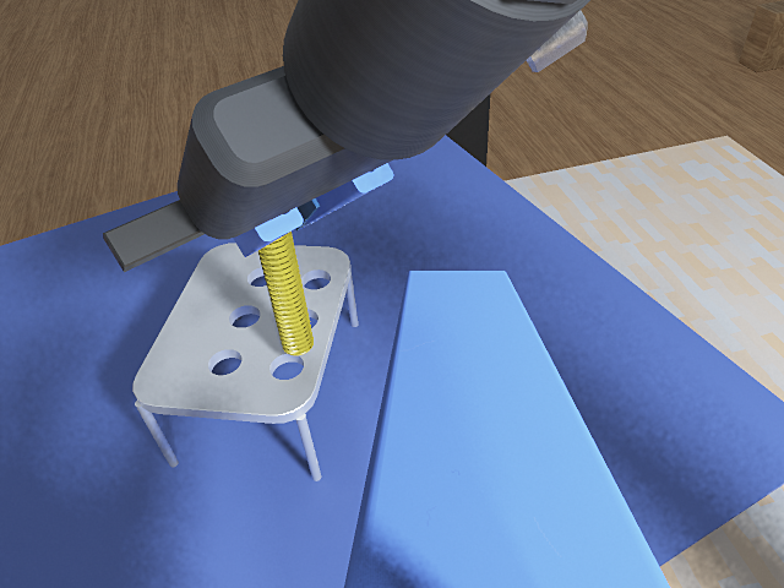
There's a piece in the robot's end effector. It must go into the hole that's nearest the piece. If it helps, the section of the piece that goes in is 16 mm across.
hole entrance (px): (286, 366)
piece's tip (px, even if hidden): (298, 344)
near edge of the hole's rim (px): (289, 379)
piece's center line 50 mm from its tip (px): (280, 268)
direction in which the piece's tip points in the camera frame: [0.05, 0.73, 0.68]
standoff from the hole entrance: 10.1 mm
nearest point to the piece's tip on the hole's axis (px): (283, 353)
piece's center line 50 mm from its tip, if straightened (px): (279, 268)
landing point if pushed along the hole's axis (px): (301, 358)
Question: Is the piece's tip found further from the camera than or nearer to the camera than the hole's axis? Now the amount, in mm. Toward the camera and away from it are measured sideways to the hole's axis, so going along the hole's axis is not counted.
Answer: further, 3.0 mm
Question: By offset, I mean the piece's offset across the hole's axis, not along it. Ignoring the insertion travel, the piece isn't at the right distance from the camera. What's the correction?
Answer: Bring it closer to the camera.
